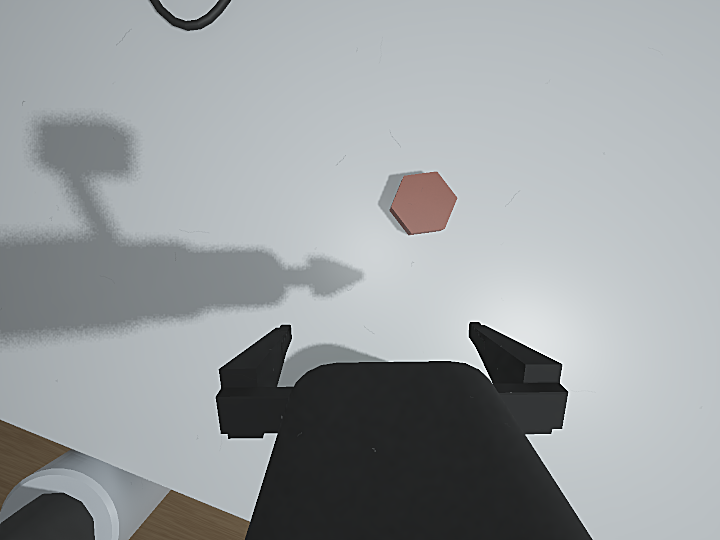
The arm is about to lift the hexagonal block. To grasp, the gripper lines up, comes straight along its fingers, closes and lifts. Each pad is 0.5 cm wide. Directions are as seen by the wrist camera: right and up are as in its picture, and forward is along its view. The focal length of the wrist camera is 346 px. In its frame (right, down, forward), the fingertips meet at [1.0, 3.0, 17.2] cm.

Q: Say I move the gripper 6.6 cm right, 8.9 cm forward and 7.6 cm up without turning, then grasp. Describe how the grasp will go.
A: A finger hits the hexagonal block on the way in.
